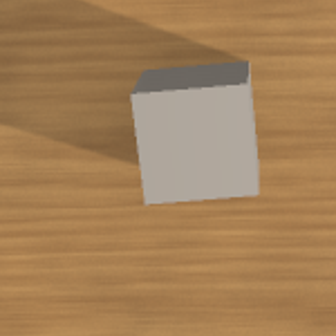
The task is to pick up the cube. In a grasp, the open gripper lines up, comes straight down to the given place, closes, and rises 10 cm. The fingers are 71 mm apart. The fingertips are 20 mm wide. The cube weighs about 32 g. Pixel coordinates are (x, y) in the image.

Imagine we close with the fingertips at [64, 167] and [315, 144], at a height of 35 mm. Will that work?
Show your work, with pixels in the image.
Way in: clear.
Between the pads: nothing. They close 2 mm short of it.
Answer: No.
